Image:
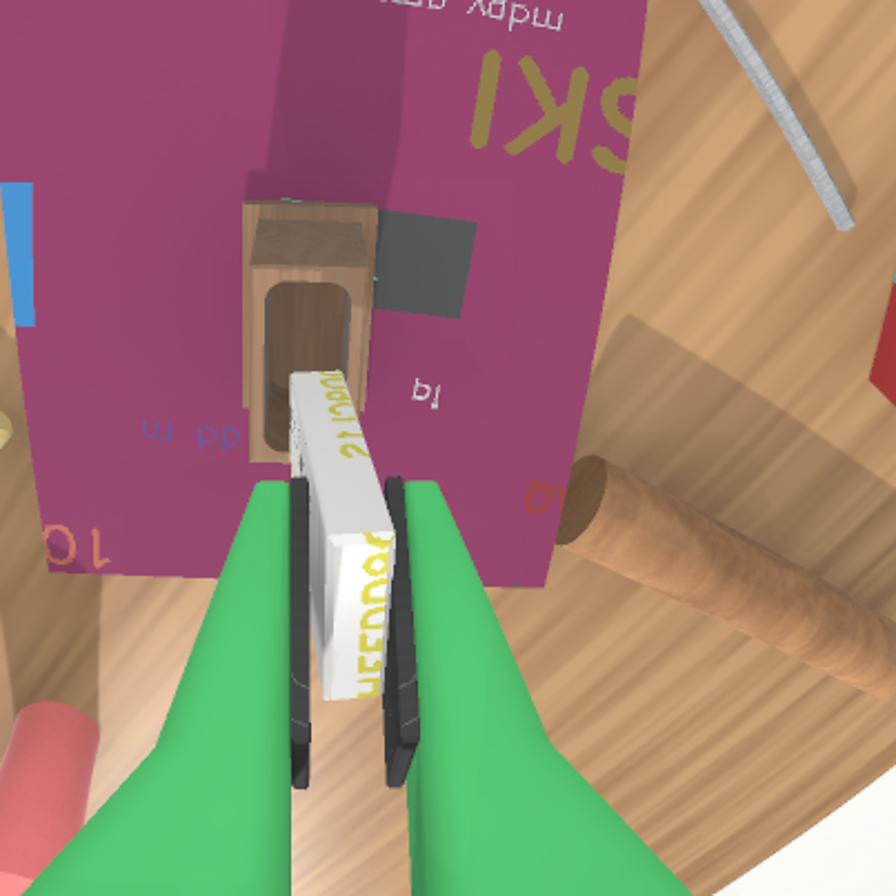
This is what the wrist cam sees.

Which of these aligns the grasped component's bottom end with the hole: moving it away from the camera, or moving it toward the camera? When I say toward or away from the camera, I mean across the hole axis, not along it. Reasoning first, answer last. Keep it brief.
Tip at (315, 444), hole at (305, 371)
Gap along the axis ≈ 11.0 mm
Pushed straight in, it lands at (315, 397)
Its miss has a component of 25.9 px away from the camera
Scale that way ≈ 7.73 px/mm
Offset = 25.9 / 7.73 = 3.4 mm
Answer: Toward

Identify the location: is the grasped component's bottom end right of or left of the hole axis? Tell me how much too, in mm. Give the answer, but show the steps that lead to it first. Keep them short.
Tip at (315, 444), hole at (305, 371)
Gap along the axis ≈ 11.0 mm
Pushed straight in, it lands at (315, 397)
Its miss has a component of 9.6 px right
Scale that way ≈ 8.65 px/mm
Offset = 9.6 / 8.65 = 1.1 mm
Answer: 1.1 mm right
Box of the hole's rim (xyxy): [262, 280, 353, 454]
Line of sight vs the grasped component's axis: 31°
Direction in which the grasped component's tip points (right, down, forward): [-0.10, -0.58, 0.81]
